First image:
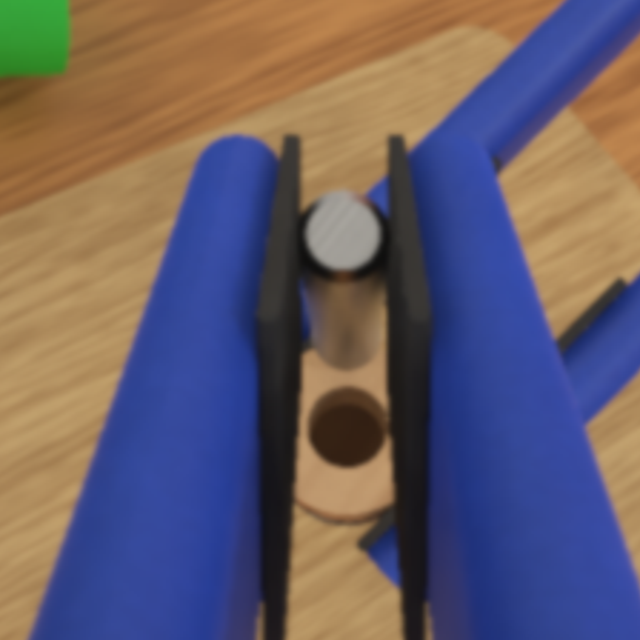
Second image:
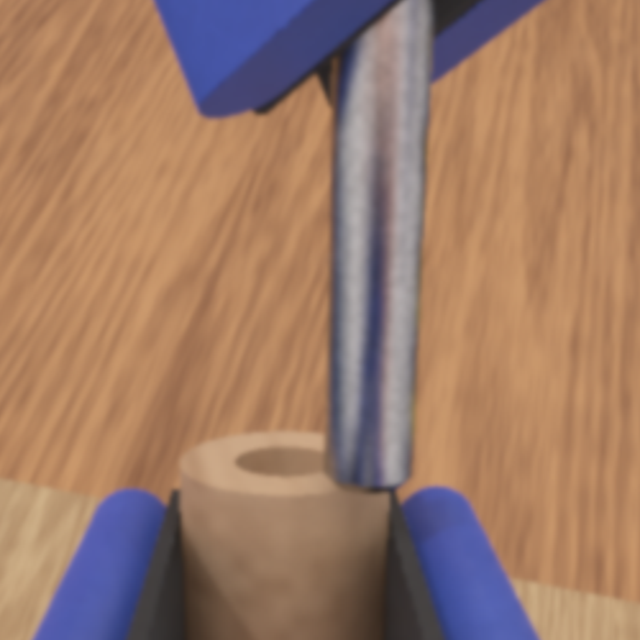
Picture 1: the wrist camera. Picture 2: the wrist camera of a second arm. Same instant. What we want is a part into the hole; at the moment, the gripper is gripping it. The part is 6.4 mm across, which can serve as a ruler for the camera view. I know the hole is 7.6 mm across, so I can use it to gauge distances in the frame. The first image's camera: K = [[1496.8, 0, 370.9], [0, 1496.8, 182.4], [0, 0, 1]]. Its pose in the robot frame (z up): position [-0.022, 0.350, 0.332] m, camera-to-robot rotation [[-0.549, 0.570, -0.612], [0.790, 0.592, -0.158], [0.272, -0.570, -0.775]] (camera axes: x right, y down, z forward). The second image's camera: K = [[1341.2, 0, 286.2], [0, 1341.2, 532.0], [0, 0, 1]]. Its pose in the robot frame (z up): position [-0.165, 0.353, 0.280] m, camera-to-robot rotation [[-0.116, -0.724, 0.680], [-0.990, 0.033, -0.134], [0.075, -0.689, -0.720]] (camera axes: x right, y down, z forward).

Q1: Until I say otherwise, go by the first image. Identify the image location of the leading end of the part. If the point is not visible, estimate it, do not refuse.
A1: [346, 338]
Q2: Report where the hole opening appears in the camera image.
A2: [347, 426]
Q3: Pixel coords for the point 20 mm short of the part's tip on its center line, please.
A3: [345, 298]
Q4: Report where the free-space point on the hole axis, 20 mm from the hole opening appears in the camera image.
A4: [347, 402]
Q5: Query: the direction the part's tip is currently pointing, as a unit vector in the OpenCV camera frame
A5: [-0.01, 0.26, 0.97]
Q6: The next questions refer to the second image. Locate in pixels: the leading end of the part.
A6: [368, 483]
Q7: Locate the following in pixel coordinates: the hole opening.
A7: [284, 461]
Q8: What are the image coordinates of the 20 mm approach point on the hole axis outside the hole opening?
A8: [285, 188]
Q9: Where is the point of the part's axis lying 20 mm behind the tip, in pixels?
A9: [377, 195]
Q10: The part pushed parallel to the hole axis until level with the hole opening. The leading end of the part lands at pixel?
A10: [368, 485]
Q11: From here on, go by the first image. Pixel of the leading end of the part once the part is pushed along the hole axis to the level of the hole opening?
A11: [346, 338]
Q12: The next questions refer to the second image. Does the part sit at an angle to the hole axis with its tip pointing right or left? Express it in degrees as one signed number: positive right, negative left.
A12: 0
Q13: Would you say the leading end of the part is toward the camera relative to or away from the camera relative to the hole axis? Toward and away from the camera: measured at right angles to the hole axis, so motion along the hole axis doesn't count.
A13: toward
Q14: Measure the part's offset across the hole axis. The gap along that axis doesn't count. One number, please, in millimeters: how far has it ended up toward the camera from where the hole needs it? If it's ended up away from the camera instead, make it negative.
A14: +5.5 mm
